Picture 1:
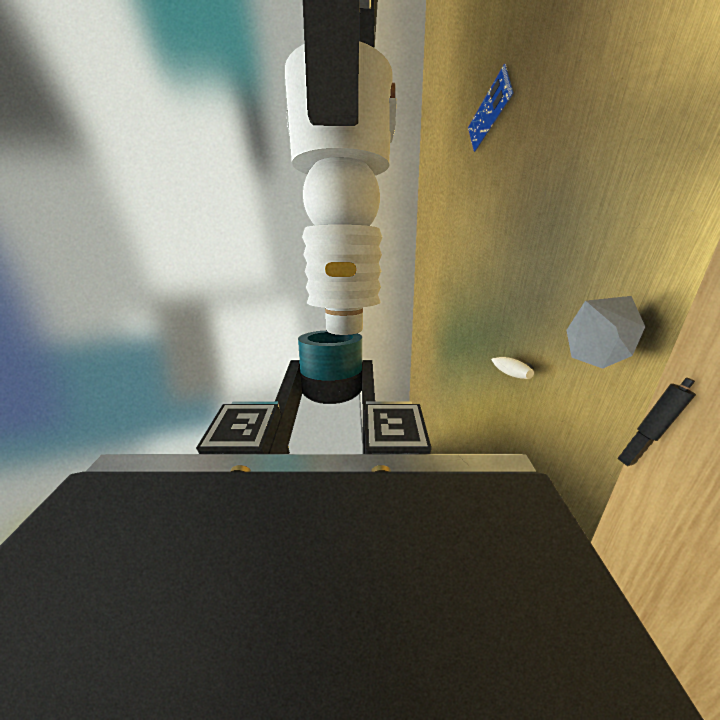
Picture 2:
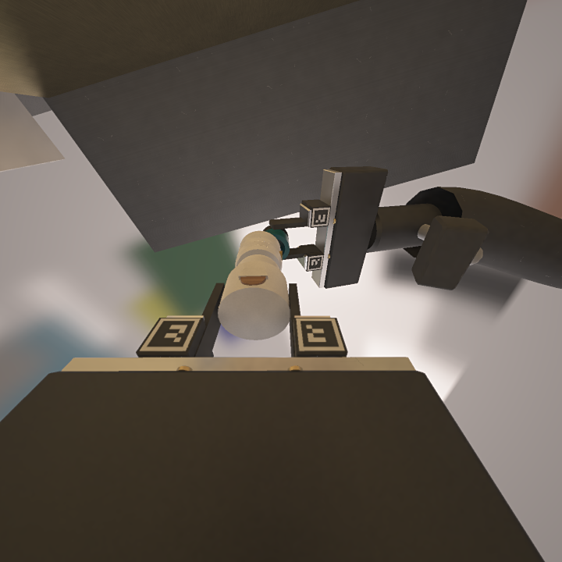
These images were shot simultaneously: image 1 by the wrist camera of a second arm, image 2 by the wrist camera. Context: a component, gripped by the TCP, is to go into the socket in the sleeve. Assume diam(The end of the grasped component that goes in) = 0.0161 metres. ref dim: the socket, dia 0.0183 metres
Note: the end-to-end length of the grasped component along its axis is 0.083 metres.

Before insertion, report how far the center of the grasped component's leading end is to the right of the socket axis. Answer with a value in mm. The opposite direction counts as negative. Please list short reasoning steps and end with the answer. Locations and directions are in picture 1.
Leading end at [344, 330], socket at [330, 337]
Gap along the axis ≈ 0.5 mm
Pushed straight in, it lands at [344, 331]
Its miss has a component of 14.4 px right
Scale that way ≈ 2.38 px/mm
Offset = 14.4 / 2.38 = 6.1 mm
Final answer: 6.1
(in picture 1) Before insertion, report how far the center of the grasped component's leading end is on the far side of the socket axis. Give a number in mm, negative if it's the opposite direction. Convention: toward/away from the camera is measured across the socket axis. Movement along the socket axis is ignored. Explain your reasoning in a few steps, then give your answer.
Picture 1: leading end at [344, 330], socket at [330, 337]
Picture 2: leading end at [260, 243], socket at [274, 249]
Let g be the gap along the axis, d the offset away from picture 1's camera, and s the offset to the right in picture 1
s ≈ 6.0 mm
In picture 1 it looks 2.9 mm out along the axis: 0.97 g + 0.25 d - 0.01 s = 2.9
In picture 2 it looks -11.0 mm across the axis (right is positive): -0.99 d - 0.14 s = -11.0
Solving: g = 0.4 mm, d = 10.3 mm
Final answer: 10.3
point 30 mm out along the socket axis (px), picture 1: [327, 256]
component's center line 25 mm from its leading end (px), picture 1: [343, 270]
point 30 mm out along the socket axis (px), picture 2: [273, 267]
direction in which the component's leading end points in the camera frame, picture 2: [-0.05, -0.57, 0.82]
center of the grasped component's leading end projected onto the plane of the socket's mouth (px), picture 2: [260, 243]
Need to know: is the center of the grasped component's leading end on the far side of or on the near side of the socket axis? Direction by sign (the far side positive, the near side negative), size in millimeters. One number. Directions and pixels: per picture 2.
-3.7
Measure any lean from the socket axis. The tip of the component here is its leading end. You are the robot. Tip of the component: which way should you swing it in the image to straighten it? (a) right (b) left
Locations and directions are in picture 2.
a
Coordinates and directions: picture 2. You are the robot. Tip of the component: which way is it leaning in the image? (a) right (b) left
b
